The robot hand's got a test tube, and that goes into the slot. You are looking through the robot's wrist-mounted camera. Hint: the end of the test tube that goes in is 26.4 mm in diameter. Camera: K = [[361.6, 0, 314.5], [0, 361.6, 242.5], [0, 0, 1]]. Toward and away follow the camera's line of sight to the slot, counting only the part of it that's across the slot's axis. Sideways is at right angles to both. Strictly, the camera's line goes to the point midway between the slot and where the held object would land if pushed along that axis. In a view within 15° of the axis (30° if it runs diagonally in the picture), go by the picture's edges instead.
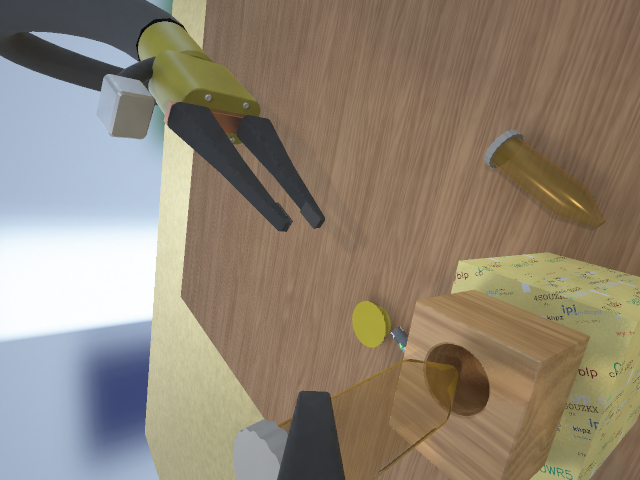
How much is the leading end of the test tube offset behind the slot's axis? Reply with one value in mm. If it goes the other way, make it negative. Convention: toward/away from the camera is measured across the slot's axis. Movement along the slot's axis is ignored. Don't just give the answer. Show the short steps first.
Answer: Tip at (451, 372), slot at (454, 379)
Gap along the axis ≈ 2.9 mm
Pushed straight in, it lands at (455, 370)
Its miss has a component of 4.9 px toward the viewer
Scale that way ≈ 1.87 px/mm
Offset = 4.9 / 1.87 = 2.6 mm
Answer: -2.6
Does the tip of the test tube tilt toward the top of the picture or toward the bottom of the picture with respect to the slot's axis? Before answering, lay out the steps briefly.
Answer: Tip at (451, 372)
50 mm back along its center line: (374, 421)
If it were straight, that would be at (368, 407)
The difference has a component of 15.8 px toward the bottom of the picture
At about 3.26 px/mm, that's 15.8 / 3.26 = 4.8 mm
Its tail end leans asin(4.8 / 50) = 6° that way, so its tip points toward the top of the picture
Answer: up
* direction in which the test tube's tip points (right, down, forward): [0.76, -0.11, 0.64]
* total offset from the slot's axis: 3.9 mm
